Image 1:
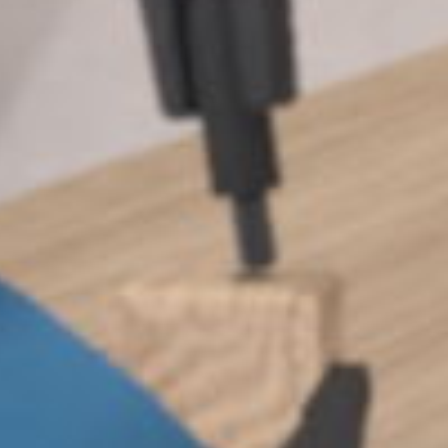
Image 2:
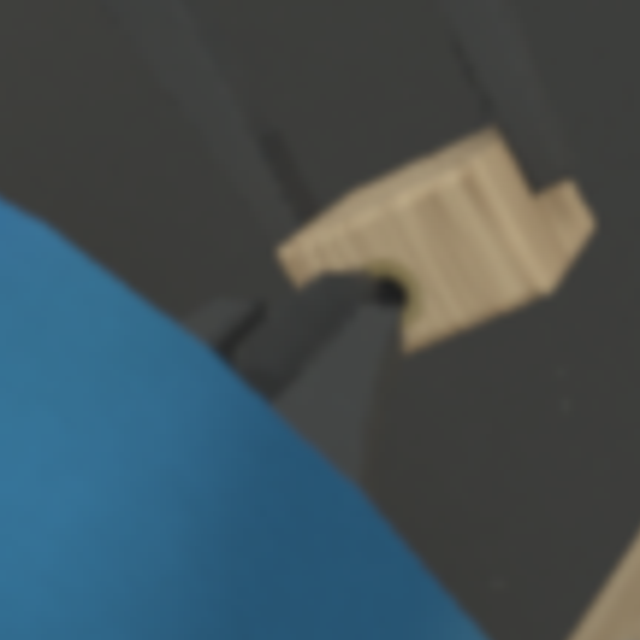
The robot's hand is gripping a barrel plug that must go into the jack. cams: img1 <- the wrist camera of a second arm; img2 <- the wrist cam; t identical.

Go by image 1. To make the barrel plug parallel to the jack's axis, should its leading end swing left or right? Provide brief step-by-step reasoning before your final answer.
Leading end at (260, 268)
30 mm back along its center line: (227, 58)
If it were straight, that would be at (257, 56)
The difference has a component of 29.5 px left
At about 7.04 px/mm, that's 29.5 / 7.04 = 4.2 mm
Its rear end leans asin(4.2 / 30) = 8° that way, so its leading end points right
Final answer: left
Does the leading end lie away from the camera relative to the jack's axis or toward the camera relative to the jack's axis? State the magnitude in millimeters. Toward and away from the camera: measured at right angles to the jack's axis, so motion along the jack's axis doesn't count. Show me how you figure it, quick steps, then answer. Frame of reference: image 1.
Image 1: leading end at (260, 268), jack at (252, 277)
Image 2: leading end at (359, 286), jack at (387, 295)
Let g be the gap along the axis, d the offset away from image 1's camera, and s the offset to the right in image 1
s ≈ 1.1 mm
In image 1 it looks 1.3 mm out along the axis: 0.98 g + 0.19 d = 1.3
In image 2 it looks -3.4 mm across the axis (right is positive): 1.0 d - 0.08 s = -3.4
Solving: g = 2.0 mm, d = -3.3 mm
Final answer: toward, 3.3 mm
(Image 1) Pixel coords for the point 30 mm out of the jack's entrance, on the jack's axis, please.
(249, 70)
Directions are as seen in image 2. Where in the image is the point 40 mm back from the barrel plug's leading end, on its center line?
(266, 390)
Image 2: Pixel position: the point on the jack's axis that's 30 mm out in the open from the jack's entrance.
(298, 387)
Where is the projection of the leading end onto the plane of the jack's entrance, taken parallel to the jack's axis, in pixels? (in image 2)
(364, 281)
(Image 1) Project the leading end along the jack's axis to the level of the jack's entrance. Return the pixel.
(260, 281)
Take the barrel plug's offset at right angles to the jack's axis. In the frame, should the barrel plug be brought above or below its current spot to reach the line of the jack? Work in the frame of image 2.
Below
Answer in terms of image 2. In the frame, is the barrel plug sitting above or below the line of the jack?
Above
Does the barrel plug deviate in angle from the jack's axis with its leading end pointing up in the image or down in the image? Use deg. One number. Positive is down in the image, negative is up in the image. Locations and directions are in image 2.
4
